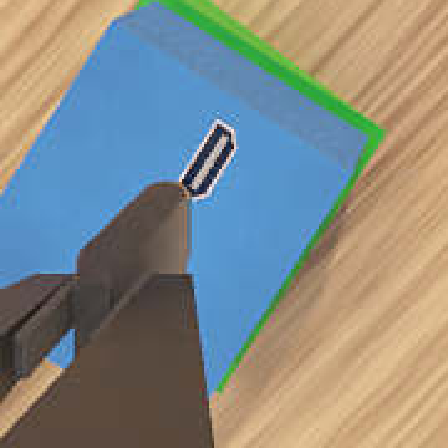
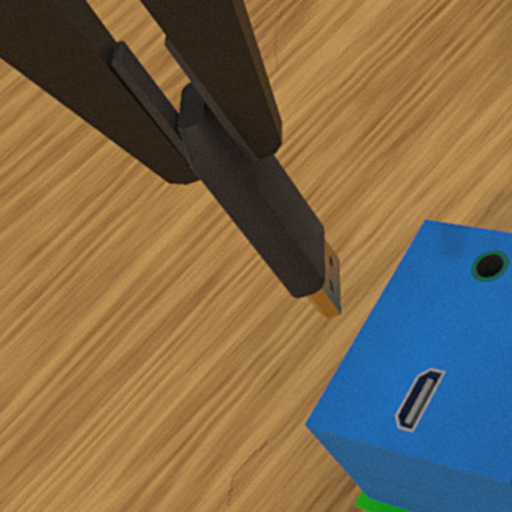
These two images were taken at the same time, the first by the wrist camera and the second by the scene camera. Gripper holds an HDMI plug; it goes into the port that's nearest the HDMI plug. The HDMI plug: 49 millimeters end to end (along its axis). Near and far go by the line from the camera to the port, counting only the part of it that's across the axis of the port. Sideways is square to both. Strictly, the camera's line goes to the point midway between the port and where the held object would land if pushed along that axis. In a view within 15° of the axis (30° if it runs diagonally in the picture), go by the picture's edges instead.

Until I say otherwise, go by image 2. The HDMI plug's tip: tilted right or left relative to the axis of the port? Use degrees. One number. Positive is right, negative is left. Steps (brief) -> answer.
Tip at [330, 290]
30 mm back along its center line: [252, 185]
If it were straight, that would be at [253, 183]
The difference has a component of 1.5 px left
At about 5.95 px/mm, that's 1.5 / 5.95 = 0.3 mm
Its tail end leans asin(0.3 / 30) = 1° that way, so its tip points right
Answer: +1
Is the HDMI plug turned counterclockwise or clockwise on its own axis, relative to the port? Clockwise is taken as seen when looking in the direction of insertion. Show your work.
Across its tip, its midline runs from [319, 294] to [341, 287]
Matched to the port, that would run from [320, 288] to [339, 292]
So it's rolled about 33° counterclockwise
Answer: Counterclockwise
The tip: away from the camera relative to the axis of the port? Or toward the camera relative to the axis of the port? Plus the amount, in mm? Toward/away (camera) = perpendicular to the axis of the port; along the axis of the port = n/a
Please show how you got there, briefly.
Image 2: tip at [330, 290], port at [417, 398]
Image 1: tip at [177, 225], port at [208, 163]
Let g be the gap along the axis, d the offset away from image 2's camera, and s the offset to the right in image 2
s ≈ -1.7 mm
In image 2 it looks 26.2 mm out along the axis: 0.65 g + 0.76 d = 26.2
In image 1 it looks 2.8 mm across the axis (right is positive): 0.92 d - 0.4 s = 2.8
Solving: g = 37.6 mm, d = 2.3 mm
Answer: Away, 2.3 mm
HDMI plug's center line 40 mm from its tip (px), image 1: [110, 304]
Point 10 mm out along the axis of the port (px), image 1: [197, 176]
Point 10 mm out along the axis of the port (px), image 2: [399, 372]
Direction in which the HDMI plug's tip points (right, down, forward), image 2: [0.33, 0.56, 0.76]
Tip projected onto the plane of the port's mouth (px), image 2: [406, 396]
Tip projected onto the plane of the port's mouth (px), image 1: [221, 171]
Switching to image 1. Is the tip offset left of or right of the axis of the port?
Right
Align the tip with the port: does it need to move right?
No
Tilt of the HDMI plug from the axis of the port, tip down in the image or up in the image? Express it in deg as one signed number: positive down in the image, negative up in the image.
0
